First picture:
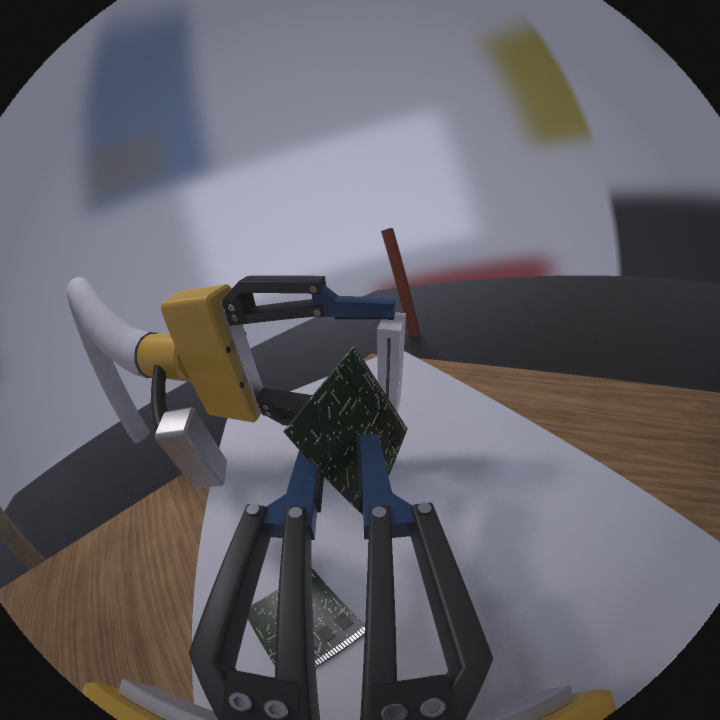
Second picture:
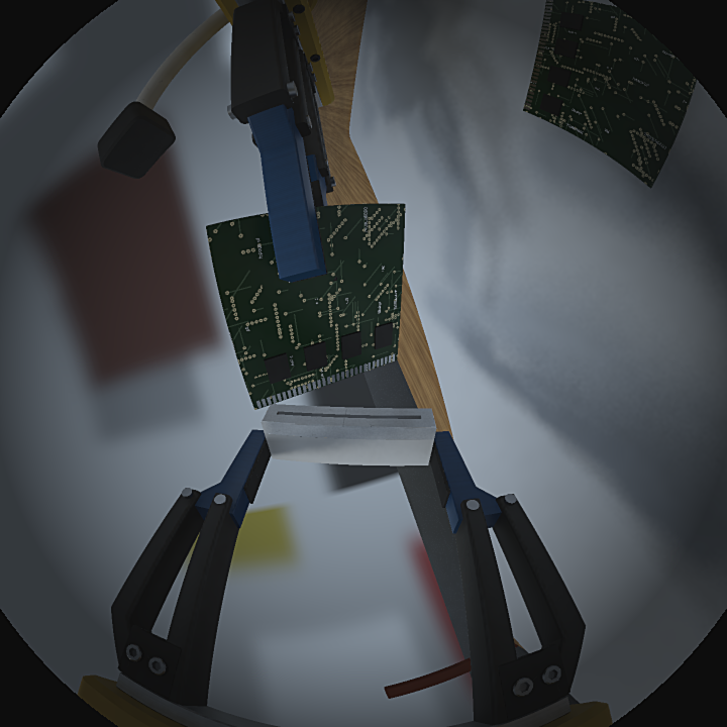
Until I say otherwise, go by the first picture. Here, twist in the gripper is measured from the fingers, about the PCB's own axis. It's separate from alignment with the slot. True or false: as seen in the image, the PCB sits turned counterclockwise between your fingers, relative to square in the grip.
True
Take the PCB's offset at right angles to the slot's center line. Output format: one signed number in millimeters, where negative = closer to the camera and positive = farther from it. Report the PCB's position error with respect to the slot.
-5.9
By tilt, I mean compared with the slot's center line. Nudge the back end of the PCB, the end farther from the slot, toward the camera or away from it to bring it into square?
Toward the camera
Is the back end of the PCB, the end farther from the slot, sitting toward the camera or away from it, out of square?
Away from it
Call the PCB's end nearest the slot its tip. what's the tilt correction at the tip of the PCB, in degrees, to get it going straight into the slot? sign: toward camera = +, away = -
-2°
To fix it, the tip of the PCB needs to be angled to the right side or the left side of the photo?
It needs to be angled to the left side.
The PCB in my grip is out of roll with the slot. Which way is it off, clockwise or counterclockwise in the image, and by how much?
Counterclockwise, by 32°.
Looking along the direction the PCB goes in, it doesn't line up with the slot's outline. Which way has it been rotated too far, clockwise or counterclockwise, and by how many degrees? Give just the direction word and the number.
counterclockwise 32
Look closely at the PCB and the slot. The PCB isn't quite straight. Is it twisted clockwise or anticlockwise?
anticlockwise
